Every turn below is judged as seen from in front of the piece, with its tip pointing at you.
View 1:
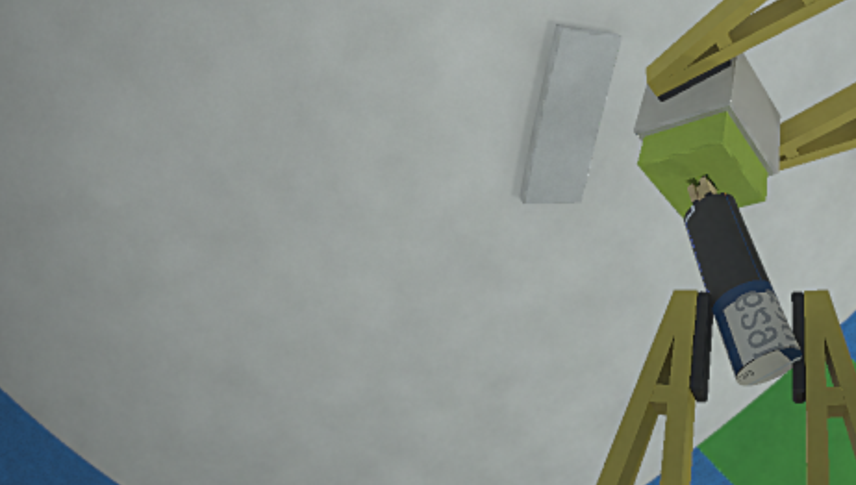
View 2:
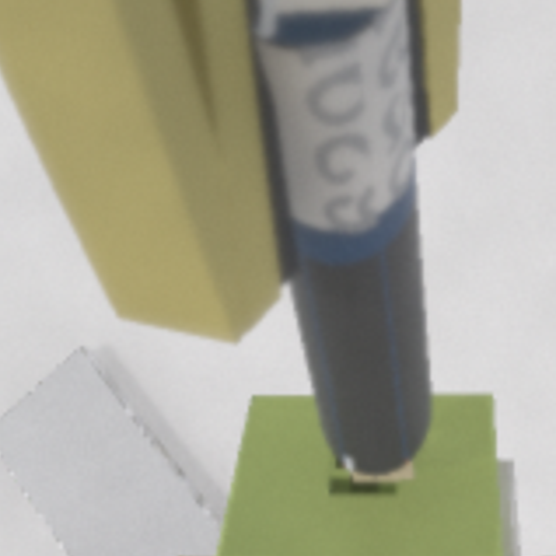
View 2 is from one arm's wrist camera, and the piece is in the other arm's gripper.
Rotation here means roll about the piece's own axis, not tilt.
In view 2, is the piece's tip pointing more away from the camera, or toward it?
away
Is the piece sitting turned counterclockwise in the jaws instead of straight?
no
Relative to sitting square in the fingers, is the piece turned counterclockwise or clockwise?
clockwise
